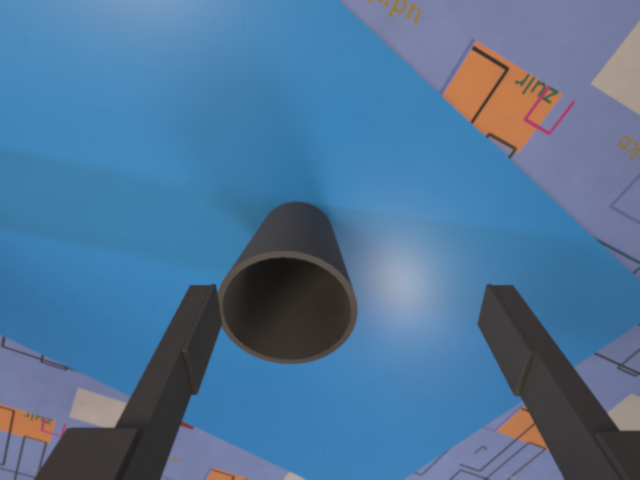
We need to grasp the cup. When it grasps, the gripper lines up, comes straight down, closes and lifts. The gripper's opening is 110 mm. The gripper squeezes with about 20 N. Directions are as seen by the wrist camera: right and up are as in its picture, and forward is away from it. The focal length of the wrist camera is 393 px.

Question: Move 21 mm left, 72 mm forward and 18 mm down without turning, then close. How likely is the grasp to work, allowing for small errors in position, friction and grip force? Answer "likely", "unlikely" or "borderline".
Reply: likely

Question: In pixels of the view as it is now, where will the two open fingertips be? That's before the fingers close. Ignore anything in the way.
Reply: (214, 314) and (396, 314)

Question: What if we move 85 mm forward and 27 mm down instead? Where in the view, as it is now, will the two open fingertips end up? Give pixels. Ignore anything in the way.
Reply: (253, 324) and (426, 324)

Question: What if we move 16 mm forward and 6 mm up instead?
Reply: (228, 284) and (467, 284)

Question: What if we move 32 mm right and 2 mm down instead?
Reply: (294, 307) and (557, 307)

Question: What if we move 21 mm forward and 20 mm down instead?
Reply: (230, 339) and (462, 340)
